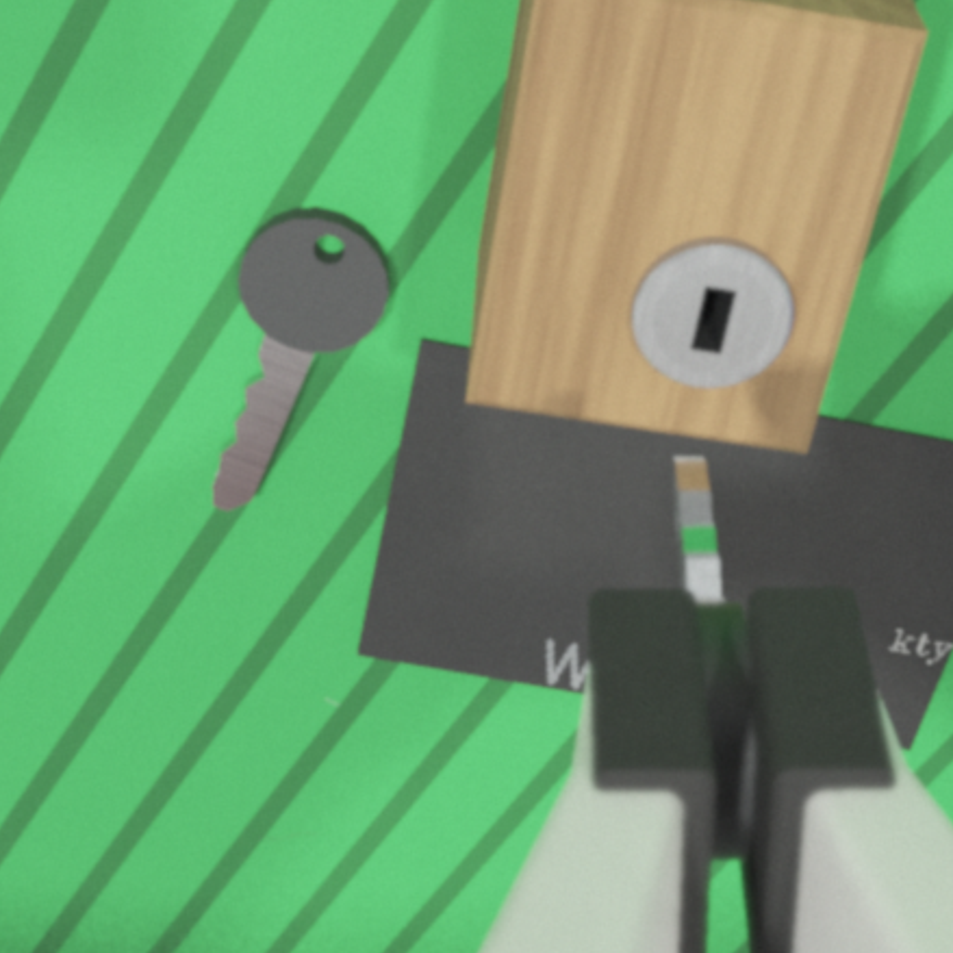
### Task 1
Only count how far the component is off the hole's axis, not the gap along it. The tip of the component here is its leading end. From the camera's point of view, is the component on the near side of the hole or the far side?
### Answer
The near side.
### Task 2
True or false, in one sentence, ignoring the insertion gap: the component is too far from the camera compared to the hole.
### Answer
False, it is not too far from the camera.
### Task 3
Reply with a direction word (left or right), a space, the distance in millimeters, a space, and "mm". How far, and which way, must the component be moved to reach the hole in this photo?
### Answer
right 4.3 mm
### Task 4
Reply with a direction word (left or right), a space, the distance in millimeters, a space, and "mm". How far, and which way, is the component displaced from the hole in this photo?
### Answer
left 4.3 mm
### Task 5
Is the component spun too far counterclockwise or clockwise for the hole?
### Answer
Counterclockwise
